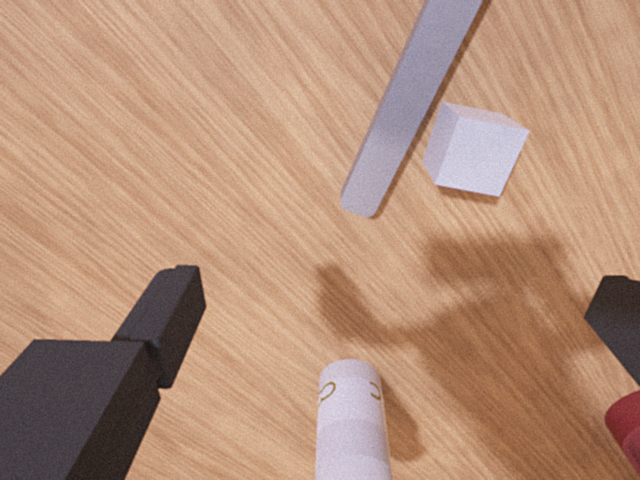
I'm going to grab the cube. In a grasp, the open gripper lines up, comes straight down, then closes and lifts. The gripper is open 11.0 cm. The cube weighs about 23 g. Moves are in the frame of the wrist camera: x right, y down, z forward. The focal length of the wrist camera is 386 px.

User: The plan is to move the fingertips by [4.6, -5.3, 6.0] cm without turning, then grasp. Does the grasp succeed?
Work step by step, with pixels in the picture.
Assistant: Open fingertips: [347, 151] and [599, 155]
Their height above the table: 2.1 cm
Way in: clear.
The fingers overlap it by 0.9 cm from their tips.
Width at the pads: 3.1 cm
Once gripped, the pads press on it about 5° from head-on.
Weight: about 23 g
Center of mass: [469, 147], 0.1 cm horizontally from the middle of where it's gripped
The pads can hold that.
Answer: Yes

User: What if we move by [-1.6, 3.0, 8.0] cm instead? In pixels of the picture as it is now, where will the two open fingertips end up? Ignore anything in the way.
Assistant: [219, 328] and [443, 334]

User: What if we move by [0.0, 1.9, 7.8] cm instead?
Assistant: [251, 306] and [478, 312]

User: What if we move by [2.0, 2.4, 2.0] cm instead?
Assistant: [279, 350] and [608, 360]

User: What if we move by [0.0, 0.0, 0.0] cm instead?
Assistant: [204, 286] and [591, 296]
